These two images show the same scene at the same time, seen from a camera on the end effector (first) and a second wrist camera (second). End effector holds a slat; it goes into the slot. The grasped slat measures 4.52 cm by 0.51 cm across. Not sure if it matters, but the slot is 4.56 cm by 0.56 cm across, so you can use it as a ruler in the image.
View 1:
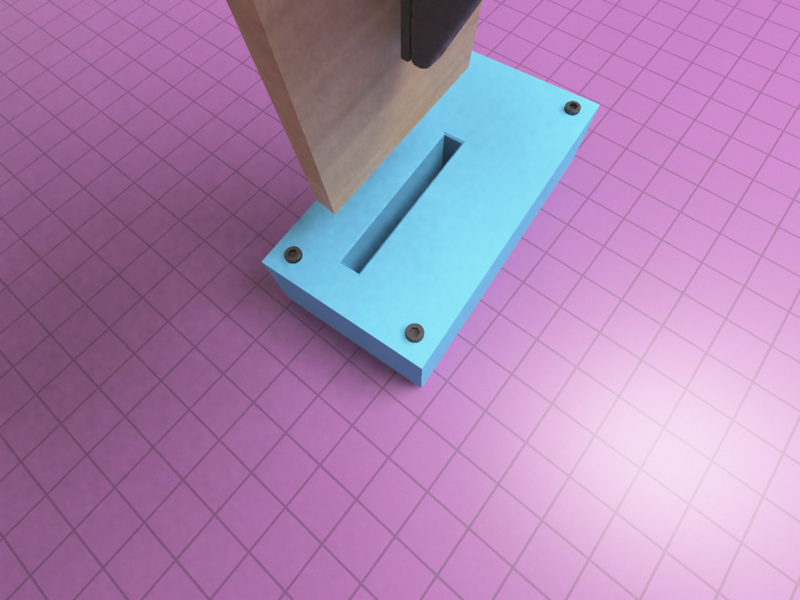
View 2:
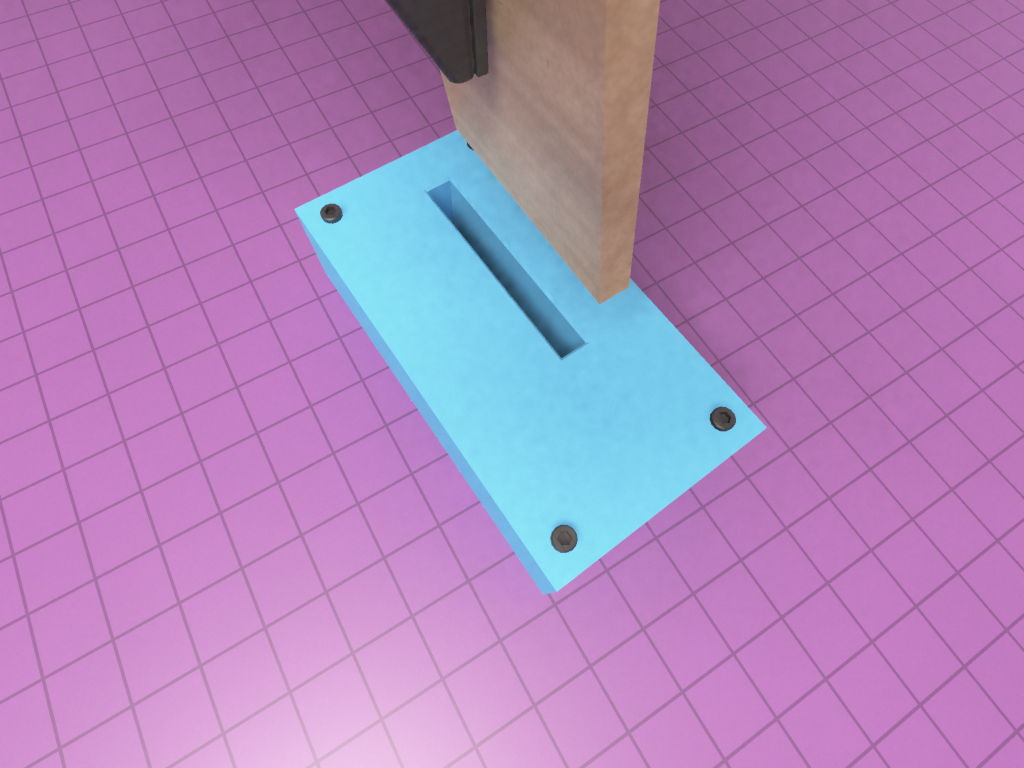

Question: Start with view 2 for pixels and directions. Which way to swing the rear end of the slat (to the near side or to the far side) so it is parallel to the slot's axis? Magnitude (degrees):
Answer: 1° to the near side
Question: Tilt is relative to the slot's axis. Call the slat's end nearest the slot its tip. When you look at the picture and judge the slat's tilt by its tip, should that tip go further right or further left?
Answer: The tip should go further left.
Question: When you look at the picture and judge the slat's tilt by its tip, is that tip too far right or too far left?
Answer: The tip is too far right.
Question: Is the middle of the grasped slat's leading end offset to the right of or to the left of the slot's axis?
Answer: right
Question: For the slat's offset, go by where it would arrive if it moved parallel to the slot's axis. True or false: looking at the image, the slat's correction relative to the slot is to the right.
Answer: False
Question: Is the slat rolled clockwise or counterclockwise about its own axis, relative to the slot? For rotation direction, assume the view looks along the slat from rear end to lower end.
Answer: clockwise
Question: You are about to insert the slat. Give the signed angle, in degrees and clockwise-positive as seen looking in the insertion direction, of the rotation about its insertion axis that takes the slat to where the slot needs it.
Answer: -5°
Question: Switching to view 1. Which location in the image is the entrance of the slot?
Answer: (404, 198)
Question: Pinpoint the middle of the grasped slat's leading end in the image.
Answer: (395, 131)
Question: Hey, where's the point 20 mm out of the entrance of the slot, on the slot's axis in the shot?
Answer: (401, 140)
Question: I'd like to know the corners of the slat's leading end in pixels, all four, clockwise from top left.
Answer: (450, 55), (468, 67), (335, 215), (316, 200)
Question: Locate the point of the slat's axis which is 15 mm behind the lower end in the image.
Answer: (393, 82)
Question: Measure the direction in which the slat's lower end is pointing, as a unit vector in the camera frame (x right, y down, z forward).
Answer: [0.01, 0.22, 0.97]
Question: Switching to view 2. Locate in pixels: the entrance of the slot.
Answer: (501, 261)
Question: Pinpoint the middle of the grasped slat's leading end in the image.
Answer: (533, 200)
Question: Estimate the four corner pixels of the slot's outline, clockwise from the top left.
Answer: (426, 190), (449, 178), (586, 341), (561, 357)
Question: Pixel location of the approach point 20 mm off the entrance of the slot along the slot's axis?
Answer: (504, 188)
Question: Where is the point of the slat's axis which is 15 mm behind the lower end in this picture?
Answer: (523, 124)
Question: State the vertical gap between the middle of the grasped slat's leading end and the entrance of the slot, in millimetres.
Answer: 17.6
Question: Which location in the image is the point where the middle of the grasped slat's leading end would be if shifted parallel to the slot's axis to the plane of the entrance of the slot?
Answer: (526, 263)
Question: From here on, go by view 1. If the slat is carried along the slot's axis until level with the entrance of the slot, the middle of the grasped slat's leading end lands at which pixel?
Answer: (398, 183)
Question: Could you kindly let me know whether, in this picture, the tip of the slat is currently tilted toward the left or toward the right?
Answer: The tip is tilted toward the left.
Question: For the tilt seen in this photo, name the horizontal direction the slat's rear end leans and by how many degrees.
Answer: Right, 2°
